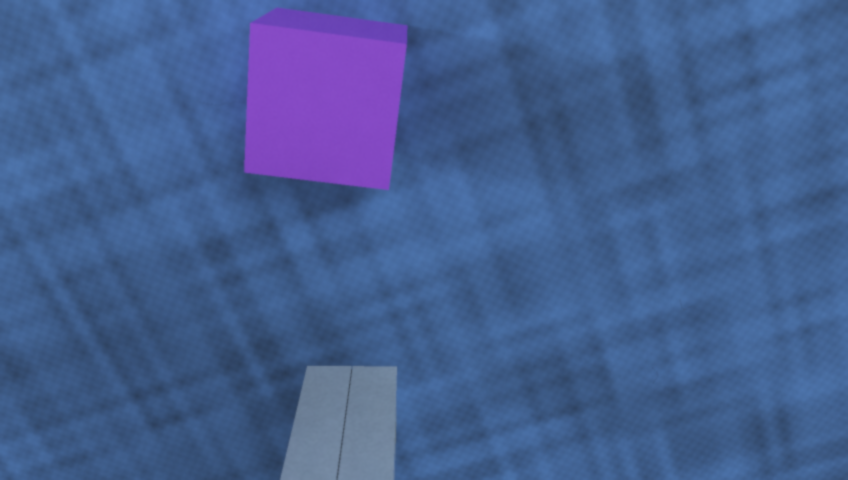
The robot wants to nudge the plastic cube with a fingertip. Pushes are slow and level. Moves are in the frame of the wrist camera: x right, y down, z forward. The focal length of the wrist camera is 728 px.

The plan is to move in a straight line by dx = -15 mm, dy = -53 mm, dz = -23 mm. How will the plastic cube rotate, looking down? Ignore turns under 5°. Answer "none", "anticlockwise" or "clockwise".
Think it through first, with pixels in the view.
The push goes from [353, 385] to [243, 85].
In the view, it goes mostly up.
The center of mass is at [330, 94]. Projected to the push's height, it's at [328, 98].
The push's line passes left of the center of mass.
Pushing up, left of the center of mass, turns it clockwise.
Answer: clockwise

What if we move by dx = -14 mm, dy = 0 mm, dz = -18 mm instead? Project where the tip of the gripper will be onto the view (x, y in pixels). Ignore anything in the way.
[261, 406]

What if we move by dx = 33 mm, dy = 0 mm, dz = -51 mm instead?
[585, 468]

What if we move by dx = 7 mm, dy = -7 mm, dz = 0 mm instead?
[387, 346]

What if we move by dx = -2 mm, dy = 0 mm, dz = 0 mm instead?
[345, 385]

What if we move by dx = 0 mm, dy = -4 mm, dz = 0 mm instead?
[353, 366]
